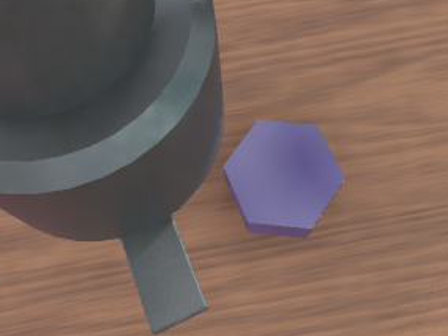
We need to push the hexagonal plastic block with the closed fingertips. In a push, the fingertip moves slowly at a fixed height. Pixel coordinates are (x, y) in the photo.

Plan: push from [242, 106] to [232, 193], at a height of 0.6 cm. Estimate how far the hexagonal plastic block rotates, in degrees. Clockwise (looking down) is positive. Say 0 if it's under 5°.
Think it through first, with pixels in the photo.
In the photo, it goes mostly down.
The center of mass is at [282, 178].
The push's line passes left of the center of mass.
Pushing down, left of the center of mass, turns it counterclockwise.
Answer: -47
